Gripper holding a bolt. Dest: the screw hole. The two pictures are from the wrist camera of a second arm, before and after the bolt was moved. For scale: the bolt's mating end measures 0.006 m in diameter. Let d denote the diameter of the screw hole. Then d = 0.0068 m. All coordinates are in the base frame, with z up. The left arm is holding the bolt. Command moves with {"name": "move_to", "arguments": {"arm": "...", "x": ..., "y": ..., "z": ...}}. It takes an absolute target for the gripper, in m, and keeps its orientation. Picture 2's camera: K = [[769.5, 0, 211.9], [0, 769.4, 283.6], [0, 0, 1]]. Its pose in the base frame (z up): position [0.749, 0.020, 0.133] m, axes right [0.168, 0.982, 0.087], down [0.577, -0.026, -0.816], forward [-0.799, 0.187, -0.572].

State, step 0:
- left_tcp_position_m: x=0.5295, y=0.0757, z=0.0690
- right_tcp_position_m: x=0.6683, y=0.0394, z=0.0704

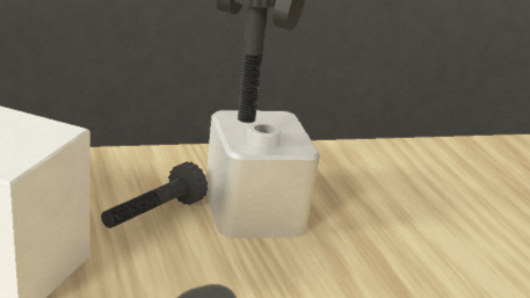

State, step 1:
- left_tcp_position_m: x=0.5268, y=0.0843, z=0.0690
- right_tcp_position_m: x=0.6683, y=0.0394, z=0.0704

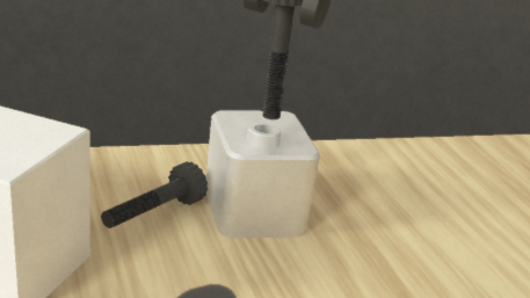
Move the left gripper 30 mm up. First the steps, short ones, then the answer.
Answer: Now at x=0.5268, y=0.0843, z=0.0690
Move by x=0.0000, y=0.0000, z=0.0300
x: 0.5268 + 0.0000 = 0.5268
y: 0.0843 + 0.0000 = 0.0843
z: 0.0690 + 0.0300 = 0.0990
So: {"name": "move_to", "arguments": {"arm": "left", "x": 0.5268, "y": 0.0843, "z": 0.0990}}
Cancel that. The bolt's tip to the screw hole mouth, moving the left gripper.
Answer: {"name": "move_to", "arguments": {"arm": "left", "x": 0.5261, "y": 0.0829, "z": 0.0646}}
